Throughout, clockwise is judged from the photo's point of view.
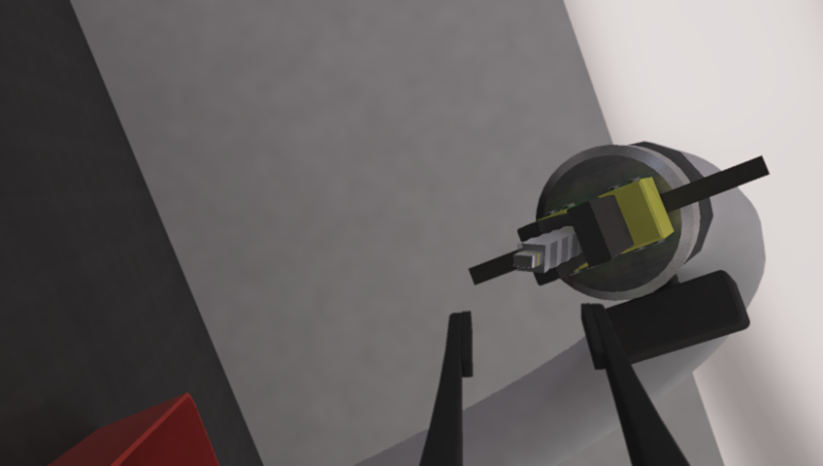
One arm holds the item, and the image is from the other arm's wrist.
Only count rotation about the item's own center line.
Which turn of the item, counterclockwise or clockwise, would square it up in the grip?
Counterclockwise
